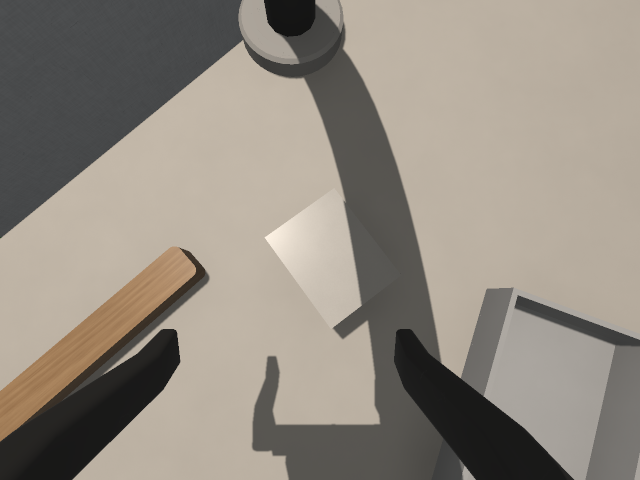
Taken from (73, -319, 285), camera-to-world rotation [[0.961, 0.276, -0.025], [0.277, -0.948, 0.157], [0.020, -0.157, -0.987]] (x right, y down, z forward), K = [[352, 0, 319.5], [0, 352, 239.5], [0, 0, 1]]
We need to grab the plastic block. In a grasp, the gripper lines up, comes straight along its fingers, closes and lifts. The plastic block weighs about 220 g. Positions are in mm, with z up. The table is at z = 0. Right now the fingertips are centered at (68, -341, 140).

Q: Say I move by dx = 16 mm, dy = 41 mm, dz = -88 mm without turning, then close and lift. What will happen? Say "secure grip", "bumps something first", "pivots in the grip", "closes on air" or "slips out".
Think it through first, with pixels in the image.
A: Open fingertips: (273, 272) and (402, 273)
Their height above the table: 52 mm
Way in: clear.
The fingers overlap it by 13 mm from their tips.
Width at the pads: 75 mm
Once gripped, the pads press on it about 15° from head-on.
Weight: about 220 g
Center of mass: (330, 260)
The pads can hold that.
Answer: secure grip
